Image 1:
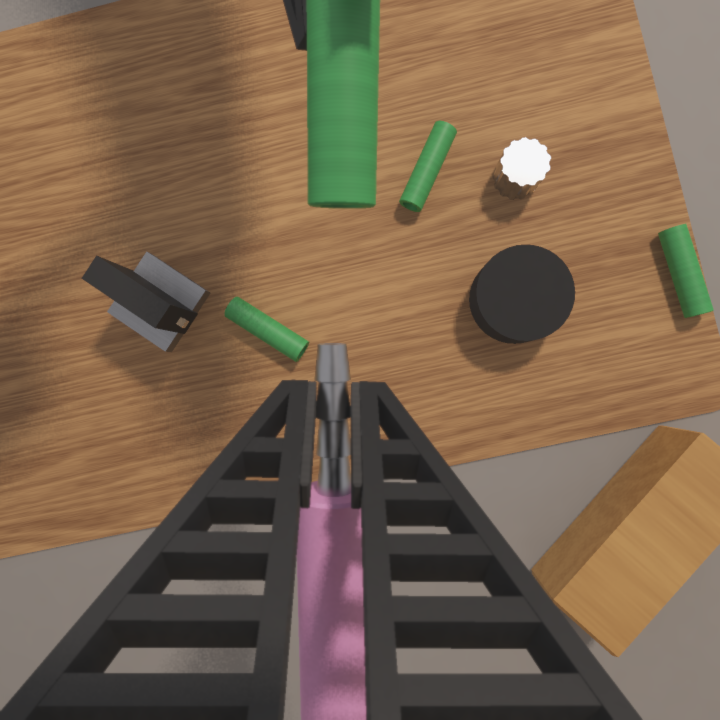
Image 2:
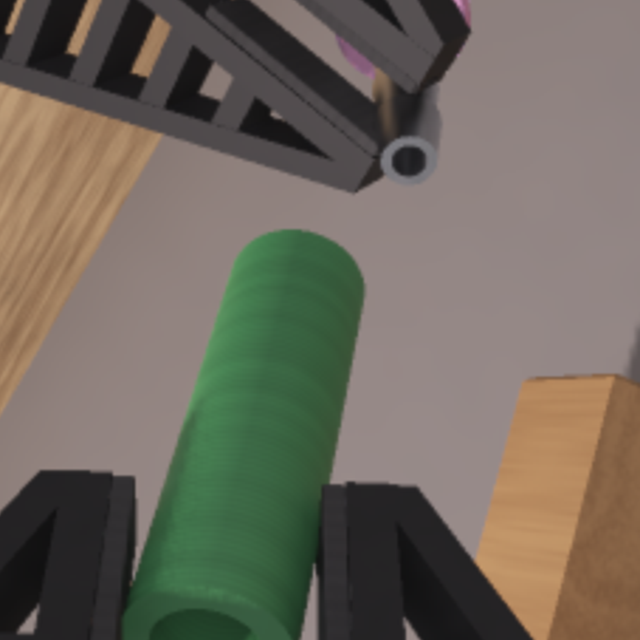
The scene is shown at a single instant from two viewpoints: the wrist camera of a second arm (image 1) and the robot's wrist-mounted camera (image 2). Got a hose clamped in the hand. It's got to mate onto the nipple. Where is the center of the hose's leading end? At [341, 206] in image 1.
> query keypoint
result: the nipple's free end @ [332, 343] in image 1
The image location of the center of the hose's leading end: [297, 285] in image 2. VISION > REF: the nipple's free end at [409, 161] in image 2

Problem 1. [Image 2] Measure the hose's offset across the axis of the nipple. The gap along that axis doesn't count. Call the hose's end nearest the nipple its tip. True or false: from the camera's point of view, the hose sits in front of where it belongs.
True

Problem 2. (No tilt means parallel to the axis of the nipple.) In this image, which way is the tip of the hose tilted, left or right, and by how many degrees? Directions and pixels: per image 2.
Right, 6 degrees

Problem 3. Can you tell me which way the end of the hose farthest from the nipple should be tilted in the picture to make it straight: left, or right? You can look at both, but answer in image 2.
Right

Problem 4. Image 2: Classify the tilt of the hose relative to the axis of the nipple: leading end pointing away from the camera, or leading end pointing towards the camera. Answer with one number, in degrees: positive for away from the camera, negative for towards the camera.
2
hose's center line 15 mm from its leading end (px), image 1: [342, 104]
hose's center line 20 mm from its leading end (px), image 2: [256, 449]
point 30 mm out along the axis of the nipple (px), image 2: [420, 368]
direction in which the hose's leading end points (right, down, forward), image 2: [0.14, -0.62, 0.77]
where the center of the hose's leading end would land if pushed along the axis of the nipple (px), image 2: [305, 138]
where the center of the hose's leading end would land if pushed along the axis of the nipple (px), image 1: [344, 347]

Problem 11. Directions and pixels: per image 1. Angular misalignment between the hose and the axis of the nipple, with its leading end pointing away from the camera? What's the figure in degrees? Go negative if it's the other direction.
6

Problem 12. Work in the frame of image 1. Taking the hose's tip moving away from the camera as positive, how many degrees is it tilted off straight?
6°
